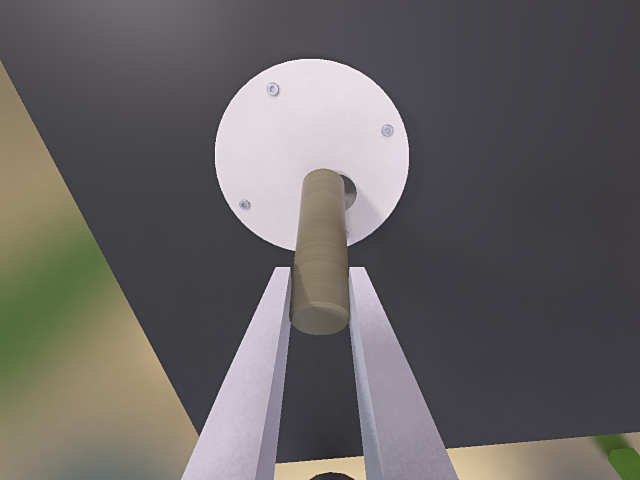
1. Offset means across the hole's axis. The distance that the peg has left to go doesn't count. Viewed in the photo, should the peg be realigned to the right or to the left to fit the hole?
Right
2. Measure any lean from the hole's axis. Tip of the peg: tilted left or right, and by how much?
Right by 3°
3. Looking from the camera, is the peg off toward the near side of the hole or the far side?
Near side
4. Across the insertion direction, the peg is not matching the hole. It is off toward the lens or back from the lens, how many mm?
Toward the lens, 7.1 mm.
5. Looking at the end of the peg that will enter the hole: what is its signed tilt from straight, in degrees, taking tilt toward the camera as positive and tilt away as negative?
18°
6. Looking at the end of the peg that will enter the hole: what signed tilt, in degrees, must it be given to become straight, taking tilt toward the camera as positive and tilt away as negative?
-18°
